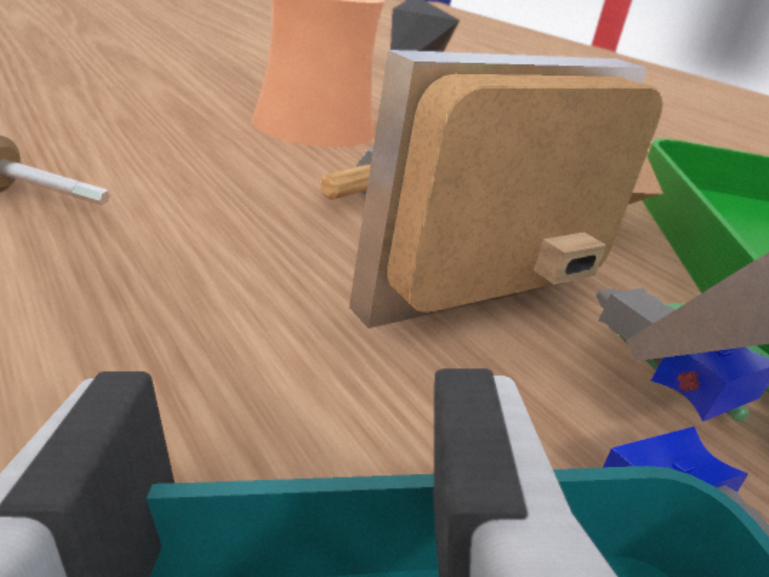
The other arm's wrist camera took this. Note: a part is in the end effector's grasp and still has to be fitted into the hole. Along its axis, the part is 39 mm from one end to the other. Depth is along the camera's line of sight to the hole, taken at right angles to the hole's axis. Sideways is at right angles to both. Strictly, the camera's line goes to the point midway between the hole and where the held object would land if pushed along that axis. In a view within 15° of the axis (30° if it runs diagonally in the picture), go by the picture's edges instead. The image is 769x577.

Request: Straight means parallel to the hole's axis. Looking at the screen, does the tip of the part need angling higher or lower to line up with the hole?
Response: Lower
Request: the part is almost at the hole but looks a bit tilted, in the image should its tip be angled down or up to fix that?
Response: its tip should be angled down.
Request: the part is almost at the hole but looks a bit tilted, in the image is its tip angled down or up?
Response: its tip is angled up.
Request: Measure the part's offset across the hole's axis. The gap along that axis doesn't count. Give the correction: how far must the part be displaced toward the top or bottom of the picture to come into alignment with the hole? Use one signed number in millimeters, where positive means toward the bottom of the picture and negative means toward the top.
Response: -2.8 mm
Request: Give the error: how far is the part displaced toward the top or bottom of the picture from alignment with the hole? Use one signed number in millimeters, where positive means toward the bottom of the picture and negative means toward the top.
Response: +2.8 mm
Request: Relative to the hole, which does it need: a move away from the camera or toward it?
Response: away
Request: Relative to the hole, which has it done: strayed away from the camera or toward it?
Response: toward
